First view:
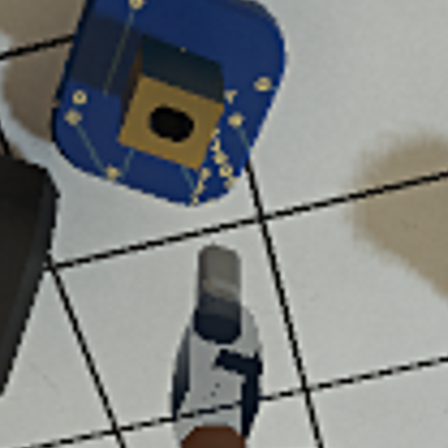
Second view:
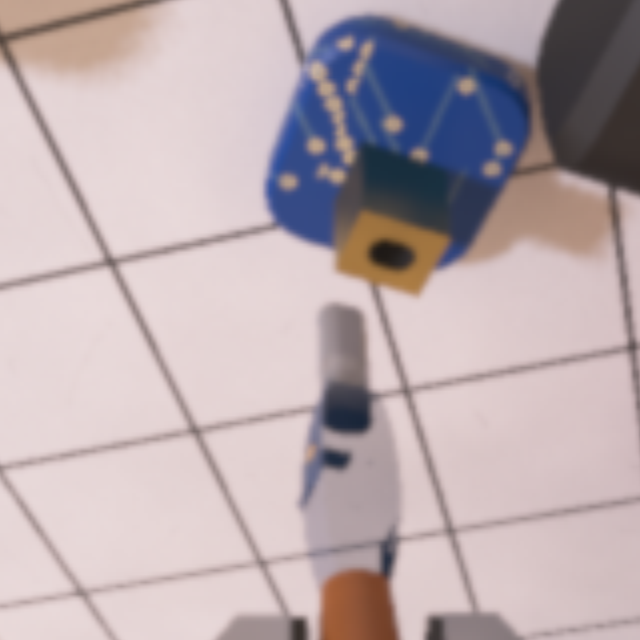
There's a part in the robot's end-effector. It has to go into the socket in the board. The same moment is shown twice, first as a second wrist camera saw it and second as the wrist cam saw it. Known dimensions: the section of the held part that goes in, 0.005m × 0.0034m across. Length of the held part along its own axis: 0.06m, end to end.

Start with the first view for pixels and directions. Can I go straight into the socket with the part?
No. Swing the part's tail end 2° to the right, pivoting on its tip. Shift the part 0.53 cm to the left and 0.76 cm toward the viewer. Then push it straight in.
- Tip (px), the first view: (219, 259)
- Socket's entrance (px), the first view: (170, 124)
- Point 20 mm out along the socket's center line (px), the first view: (170, 205)
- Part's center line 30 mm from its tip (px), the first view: (215, 420)
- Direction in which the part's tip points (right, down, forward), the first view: [0.01, -0.66, 0.75]
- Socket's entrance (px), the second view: (391, 255)
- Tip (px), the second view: (341, 316)
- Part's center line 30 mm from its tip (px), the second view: (354, 550)
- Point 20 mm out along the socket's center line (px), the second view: (394, 382)
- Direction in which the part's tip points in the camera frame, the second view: [-0.04, -0.84, 0.55]
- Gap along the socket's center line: 1.86 cm
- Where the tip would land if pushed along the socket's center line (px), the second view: (341, 198)
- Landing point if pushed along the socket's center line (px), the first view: (215, 181)
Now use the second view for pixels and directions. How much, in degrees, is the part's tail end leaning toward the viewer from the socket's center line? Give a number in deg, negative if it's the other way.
0
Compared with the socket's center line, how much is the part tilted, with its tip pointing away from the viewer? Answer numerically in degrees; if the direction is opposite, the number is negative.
0
